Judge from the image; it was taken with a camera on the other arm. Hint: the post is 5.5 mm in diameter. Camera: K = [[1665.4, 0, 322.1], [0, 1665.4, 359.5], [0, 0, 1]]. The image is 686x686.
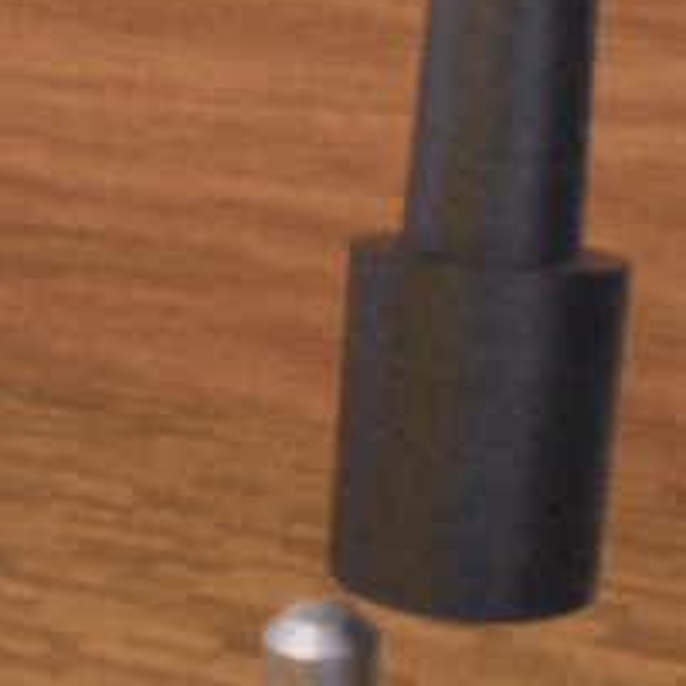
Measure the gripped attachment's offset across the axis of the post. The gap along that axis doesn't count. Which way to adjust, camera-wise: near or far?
Near.

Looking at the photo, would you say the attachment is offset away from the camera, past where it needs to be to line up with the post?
Yes

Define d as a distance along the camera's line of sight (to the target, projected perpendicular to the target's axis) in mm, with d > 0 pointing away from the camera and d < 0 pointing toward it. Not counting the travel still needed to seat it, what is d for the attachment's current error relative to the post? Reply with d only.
1.9

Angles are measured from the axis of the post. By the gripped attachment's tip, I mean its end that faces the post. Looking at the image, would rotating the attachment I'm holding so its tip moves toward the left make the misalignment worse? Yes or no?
Yes

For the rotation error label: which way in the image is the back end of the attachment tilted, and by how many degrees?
Right, 5°

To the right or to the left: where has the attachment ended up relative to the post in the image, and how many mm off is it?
To the right, 6.4 mm

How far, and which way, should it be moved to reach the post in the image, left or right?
6.4 mm left

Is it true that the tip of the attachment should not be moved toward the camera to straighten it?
Yes

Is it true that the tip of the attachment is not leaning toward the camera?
No
